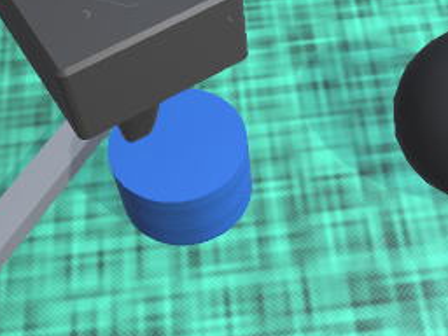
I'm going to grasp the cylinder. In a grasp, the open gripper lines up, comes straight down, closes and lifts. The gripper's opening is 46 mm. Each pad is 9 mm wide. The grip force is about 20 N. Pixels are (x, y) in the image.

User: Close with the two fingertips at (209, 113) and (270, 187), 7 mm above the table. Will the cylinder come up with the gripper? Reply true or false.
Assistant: false
